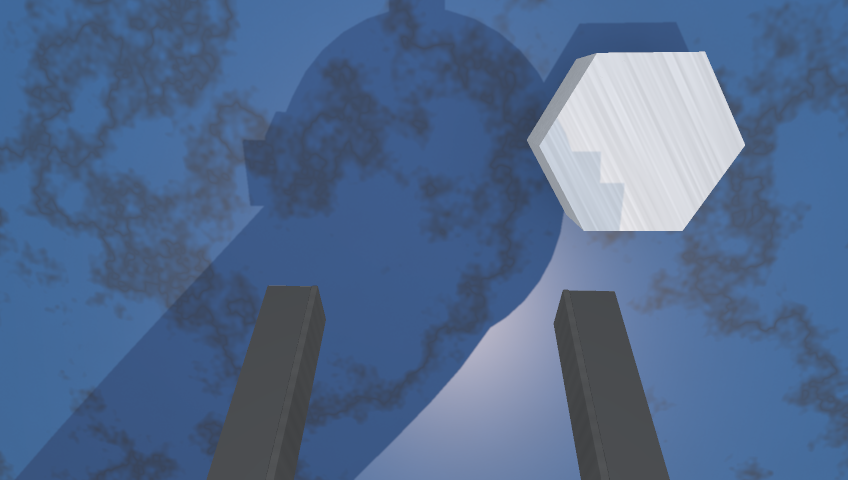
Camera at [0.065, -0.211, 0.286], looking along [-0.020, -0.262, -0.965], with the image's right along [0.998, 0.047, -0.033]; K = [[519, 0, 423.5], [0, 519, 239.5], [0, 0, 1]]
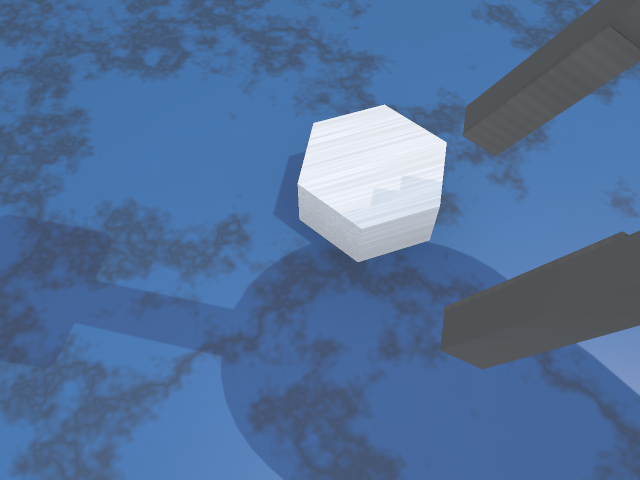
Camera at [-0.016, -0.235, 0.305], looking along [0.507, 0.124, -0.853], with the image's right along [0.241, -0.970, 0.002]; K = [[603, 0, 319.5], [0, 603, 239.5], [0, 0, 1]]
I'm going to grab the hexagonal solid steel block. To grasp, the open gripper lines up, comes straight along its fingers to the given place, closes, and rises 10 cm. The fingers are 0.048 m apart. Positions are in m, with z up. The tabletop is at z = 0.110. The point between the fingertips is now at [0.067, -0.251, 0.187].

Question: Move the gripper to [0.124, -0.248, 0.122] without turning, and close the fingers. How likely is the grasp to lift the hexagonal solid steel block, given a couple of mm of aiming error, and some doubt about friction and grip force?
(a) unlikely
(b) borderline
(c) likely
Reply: b

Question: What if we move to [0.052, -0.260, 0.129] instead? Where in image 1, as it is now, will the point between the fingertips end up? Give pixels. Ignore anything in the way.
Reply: [391, 259]
